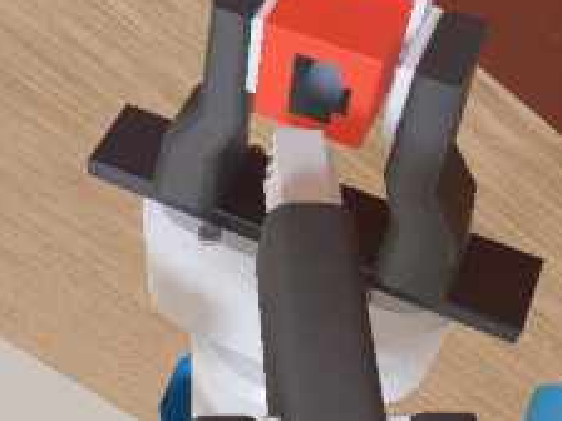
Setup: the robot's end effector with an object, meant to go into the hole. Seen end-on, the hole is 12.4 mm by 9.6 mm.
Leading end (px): [292, 156]
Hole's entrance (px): [312, 90]
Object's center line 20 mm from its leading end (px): [305, 269]
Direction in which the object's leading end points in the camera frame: [-0.02, -0.81, 0.59]
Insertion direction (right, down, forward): [0.43, -0.75, 0.51]
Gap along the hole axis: 13 mm
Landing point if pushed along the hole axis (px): [324, 97]
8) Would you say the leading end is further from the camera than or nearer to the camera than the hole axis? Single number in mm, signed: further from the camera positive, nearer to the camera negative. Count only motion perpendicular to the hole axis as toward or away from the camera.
0
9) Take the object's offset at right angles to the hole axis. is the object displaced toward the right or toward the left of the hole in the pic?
toward the right
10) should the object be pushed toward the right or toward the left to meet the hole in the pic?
toward the left
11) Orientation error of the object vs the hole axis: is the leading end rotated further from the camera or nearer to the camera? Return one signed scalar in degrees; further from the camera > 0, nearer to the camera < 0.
+9
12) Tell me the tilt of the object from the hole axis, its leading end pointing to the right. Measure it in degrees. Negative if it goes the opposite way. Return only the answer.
-25
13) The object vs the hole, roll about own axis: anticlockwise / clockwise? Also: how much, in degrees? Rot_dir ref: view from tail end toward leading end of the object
Clockwise, 2°
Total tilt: 27°
